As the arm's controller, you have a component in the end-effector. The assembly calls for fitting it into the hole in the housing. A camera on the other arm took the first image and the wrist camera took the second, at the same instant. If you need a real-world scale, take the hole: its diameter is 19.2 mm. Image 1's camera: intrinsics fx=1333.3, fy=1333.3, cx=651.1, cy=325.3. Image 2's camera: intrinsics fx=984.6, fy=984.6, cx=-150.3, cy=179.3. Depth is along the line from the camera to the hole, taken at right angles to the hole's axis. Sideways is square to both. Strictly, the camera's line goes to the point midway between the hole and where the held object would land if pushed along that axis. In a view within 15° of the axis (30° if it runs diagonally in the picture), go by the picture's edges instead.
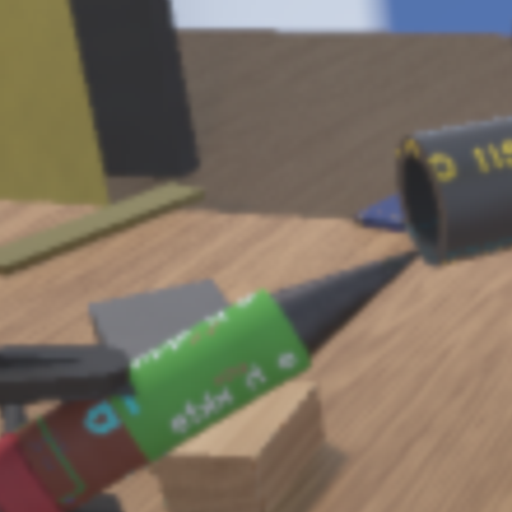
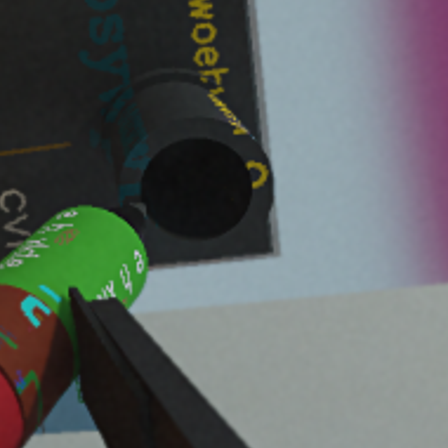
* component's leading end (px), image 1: (416, 253)
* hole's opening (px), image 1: (420, 202)
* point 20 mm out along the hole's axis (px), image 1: (322, 222)
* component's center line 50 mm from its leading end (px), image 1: (188, 385)
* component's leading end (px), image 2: (141, 207)
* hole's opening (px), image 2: (195, 190)
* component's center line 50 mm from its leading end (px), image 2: (42, 311)
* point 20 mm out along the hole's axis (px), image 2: (210, 221)
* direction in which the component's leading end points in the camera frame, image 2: [0.51, -0.27, 0.82]
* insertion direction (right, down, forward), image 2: [0.21, -0.24, 0.95]
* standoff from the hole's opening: 2.5 mm
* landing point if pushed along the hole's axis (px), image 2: (140, 203)
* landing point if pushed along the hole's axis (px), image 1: (428, 250)

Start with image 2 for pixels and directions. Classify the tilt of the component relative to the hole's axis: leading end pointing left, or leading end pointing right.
right

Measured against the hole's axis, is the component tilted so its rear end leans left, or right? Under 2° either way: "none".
left
